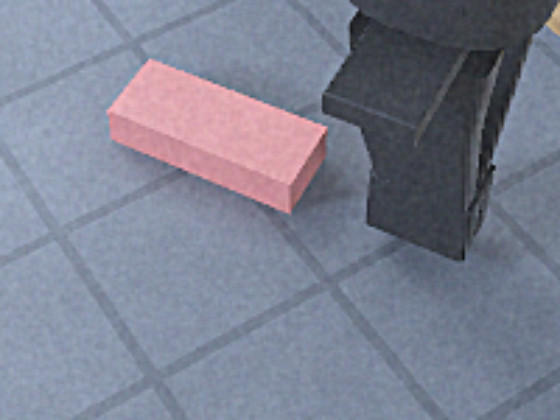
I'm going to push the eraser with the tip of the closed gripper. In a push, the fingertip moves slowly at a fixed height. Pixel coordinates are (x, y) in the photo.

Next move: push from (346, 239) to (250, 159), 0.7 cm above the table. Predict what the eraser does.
It slides along with almost no turn.
